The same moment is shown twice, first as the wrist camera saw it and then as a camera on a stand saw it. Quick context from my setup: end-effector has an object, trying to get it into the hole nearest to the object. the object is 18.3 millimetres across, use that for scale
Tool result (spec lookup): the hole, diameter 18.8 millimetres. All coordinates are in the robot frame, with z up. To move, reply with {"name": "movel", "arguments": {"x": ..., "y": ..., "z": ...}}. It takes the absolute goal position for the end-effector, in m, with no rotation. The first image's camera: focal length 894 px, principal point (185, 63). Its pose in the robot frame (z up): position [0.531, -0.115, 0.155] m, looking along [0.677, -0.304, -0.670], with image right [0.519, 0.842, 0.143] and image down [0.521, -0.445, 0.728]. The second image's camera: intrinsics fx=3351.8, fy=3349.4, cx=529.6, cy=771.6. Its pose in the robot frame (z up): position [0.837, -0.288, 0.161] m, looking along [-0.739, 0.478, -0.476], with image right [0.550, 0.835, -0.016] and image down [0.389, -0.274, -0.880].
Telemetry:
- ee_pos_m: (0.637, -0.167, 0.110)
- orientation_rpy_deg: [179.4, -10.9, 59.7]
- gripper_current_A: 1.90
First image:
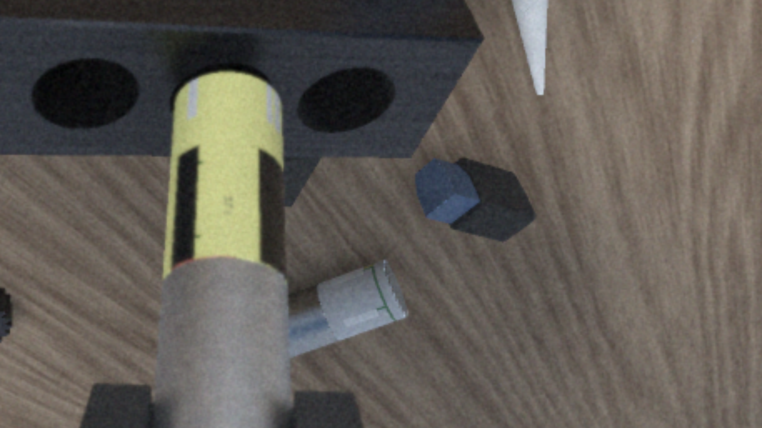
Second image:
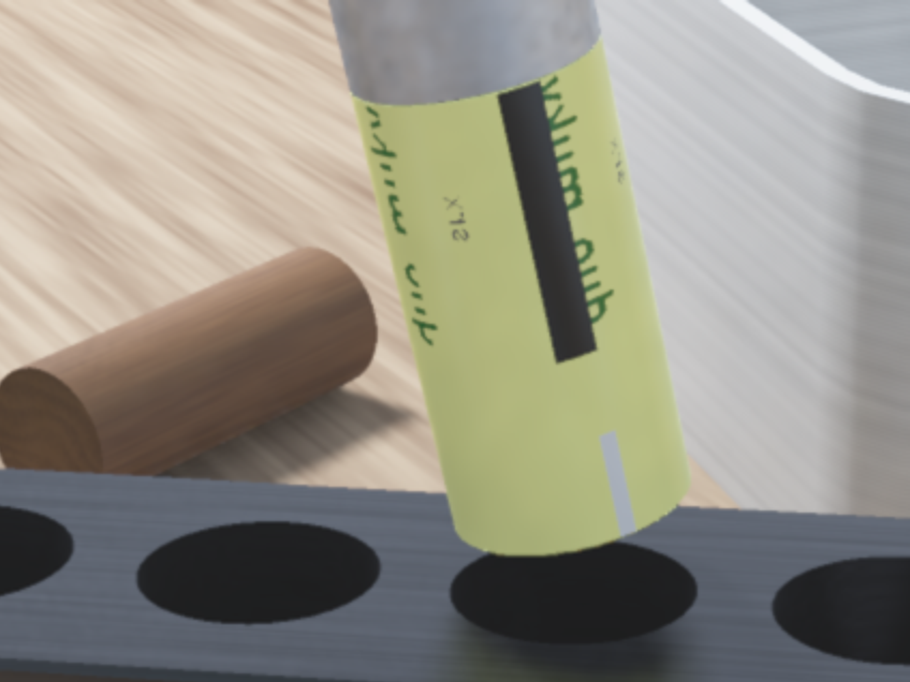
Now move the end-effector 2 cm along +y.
{"name": "movel", "arguments": {"x": 0.637, "y": -0.147, "z": 0.110}}
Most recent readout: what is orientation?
[179.4, -10.9, 59.7]
